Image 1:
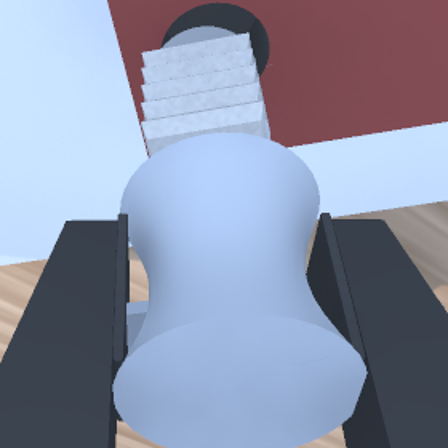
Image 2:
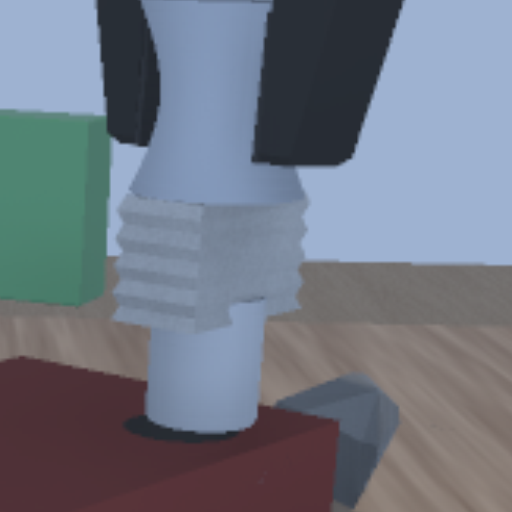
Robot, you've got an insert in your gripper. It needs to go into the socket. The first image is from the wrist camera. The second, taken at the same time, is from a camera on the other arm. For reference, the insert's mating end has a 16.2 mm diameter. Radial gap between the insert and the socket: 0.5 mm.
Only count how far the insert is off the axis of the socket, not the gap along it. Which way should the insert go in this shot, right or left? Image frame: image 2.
It should go left.
